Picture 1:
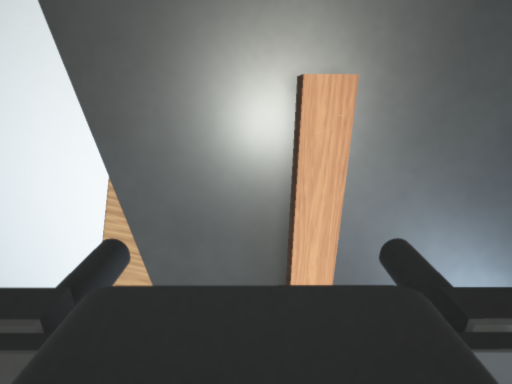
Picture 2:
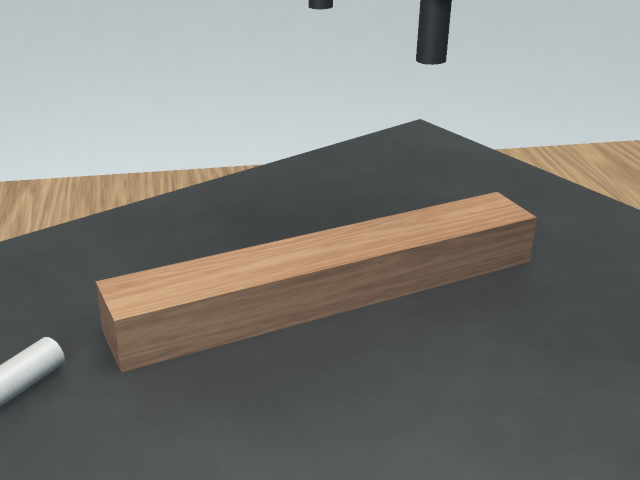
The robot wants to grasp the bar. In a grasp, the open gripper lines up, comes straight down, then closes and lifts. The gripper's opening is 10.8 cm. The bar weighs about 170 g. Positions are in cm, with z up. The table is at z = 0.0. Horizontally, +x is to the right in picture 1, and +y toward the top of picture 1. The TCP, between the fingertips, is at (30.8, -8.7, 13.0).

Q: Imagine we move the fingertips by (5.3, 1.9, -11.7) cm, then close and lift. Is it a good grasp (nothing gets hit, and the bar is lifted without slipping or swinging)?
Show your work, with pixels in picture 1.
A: Open fingertips: (254, 152) and (387, 152)
Their height above the table: 1.3 cm
Way in: clear.
The fingers overlap it by 1.7 cm from their tips.
Width at the pads: 3.6 cm
Once gripped, the pads press on it head-on.
Weight: about 170 g
Center of mass: (312, 227), 6.6 cm horizontally from the middle of where it's gripped
The pads can hold that.
Answer: Yes

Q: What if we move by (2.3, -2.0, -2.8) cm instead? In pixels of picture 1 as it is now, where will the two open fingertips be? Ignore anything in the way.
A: (198, 257) and (393, 257)

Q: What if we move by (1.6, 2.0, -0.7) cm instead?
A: (167, 205) and (416, 205)

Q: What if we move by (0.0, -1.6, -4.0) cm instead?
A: (163, 240) and (346, 240)

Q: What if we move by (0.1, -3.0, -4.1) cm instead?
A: (168, 258) and (344, 258)

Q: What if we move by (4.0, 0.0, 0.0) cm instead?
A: (222, 253) and (470, 253)

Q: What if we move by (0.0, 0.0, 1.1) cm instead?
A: (118, 269) and (391, 268)
